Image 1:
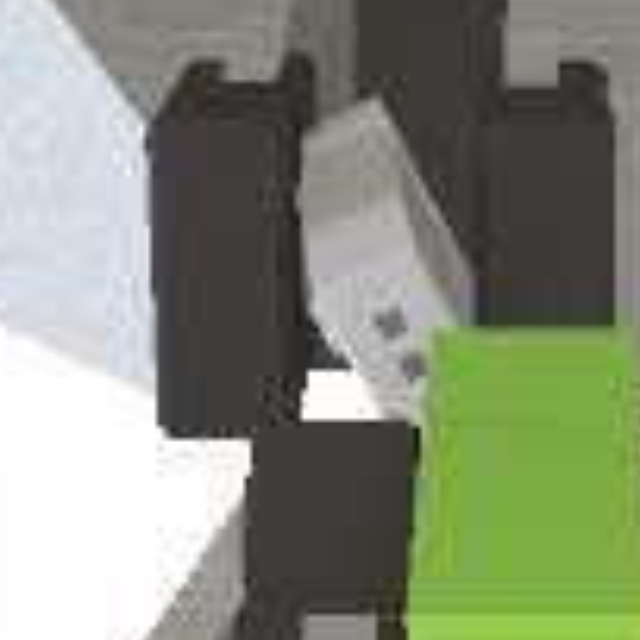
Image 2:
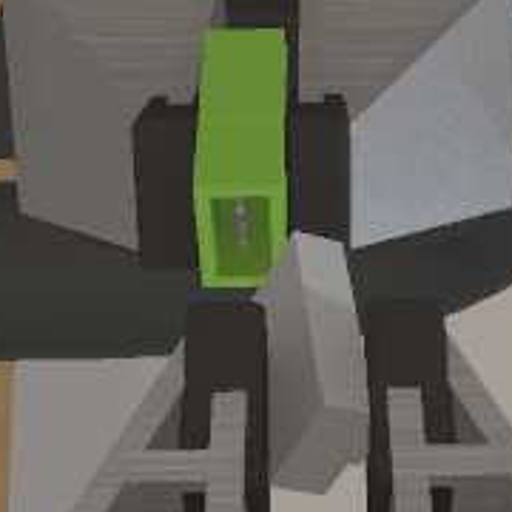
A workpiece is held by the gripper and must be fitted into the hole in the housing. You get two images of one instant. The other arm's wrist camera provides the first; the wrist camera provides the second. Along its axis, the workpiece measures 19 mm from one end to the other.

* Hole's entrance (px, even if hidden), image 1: (535, 479)
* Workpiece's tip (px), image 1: (414, 366)
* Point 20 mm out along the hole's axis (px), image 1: (535, 292)
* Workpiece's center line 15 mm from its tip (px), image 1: (388, 248)
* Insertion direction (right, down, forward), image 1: [0.02, 0.44, -0.90]
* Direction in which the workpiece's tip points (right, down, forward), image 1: [0.14, 0.41, -0.90]
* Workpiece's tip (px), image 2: (295, 270)
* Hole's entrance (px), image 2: (241, 238)
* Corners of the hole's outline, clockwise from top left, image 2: (208, 197), (269, 196), (273, 276), (215, 277)
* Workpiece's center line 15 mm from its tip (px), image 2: (317, 407)
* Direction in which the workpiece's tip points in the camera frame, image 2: [-0.15, -0.74, 0.66]
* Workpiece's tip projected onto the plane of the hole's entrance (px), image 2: (295, 220)
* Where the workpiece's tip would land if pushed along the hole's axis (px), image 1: (408, 429)
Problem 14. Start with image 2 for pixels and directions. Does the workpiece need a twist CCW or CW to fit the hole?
It needs a 26° twist CCW.
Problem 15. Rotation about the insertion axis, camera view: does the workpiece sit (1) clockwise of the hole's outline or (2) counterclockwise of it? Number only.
1
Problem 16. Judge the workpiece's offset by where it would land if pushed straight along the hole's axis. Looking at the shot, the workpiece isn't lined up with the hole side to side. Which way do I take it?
Left
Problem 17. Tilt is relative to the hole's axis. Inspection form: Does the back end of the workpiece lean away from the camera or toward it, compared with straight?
The back end leans 2° away from the camera.
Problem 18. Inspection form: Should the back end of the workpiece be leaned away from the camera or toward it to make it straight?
The back end should be leaned 2° toward the camera.
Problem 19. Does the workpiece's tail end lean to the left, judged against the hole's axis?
No
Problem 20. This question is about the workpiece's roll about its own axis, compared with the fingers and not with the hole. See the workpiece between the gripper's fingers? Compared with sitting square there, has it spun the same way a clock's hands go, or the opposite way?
It has spun the same way as a clock's hands, by 26°.
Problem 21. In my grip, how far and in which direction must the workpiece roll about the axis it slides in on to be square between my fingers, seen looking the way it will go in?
26° counterclockwise
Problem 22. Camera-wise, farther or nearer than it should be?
Nearer
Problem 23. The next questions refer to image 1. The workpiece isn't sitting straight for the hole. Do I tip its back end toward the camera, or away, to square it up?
Toward
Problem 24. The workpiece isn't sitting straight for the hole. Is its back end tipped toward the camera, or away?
Away
